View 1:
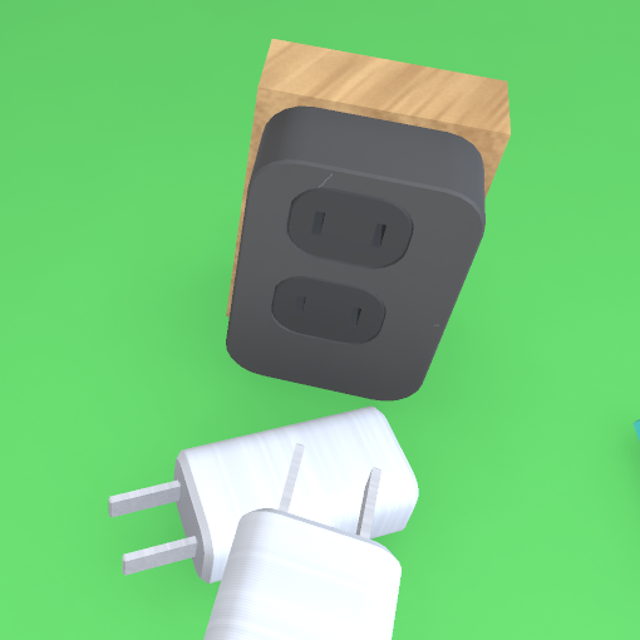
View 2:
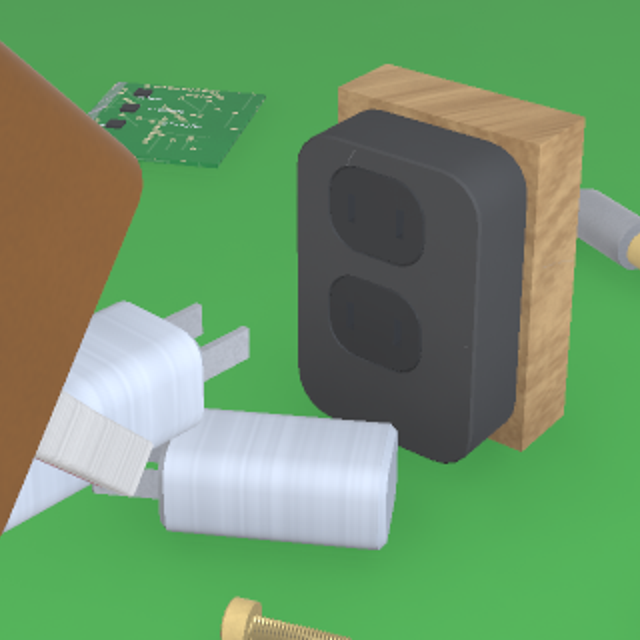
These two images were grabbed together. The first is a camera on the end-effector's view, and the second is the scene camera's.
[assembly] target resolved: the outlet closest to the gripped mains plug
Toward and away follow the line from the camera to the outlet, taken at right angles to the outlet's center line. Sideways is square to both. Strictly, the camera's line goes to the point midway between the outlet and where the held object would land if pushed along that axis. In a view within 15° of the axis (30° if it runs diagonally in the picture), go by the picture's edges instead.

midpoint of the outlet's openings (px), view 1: (348, 229)
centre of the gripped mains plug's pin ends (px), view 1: (335, 465)
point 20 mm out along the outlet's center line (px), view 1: (338, 301)
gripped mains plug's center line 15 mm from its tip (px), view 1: (316, 549)
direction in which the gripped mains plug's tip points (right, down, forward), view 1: [0.29, -0.63, 0.72]
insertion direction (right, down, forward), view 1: [0.20, -0.65, 0.73]
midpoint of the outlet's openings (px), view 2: (375, 216)
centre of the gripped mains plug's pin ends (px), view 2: (223, 329)
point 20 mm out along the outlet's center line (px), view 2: (318, 250)
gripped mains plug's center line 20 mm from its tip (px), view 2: (144, 369)
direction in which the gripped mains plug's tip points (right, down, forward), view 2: [0.67, -0.29, 0.69]
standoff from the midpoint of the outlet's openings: 53.5 mm
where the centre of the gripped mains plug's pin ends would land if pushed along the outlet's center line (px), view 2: (387, 228)
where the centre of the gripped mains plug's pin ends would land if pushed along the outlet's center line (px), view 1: (362, 238)
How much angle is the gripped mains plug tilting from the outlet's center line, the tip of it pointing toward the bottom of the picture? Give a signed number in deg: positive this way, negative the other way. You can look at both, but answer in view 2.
+3.8
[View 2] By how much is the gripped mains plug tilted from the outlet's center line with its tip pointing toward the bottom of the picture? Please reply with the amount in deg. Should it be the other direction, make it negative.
+3.8
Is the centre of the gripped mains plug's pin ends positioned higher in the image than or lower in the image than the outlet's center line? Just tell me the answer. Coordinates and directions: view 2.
lower
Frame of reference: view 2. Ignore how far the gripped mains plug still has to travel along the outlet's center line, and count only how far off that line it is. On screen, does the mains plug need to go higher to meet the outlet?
Yes
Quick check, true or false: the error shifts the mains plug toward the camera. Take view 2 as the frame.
True
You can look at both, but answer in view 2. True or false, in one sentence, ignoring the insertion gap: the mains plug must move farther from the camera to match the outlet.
True, it must move farther from the camera.
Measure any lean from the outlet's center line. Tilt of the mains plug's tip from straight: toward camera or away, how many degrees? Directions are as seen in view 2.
Toward, 3.6°
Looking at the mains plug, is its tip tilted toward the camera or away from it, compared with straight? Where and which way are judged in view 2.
toward
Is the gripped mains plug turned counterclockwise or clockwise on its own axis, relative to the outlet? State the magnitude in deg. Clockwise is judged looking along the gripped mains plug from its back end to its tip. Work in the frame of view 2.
0.0°
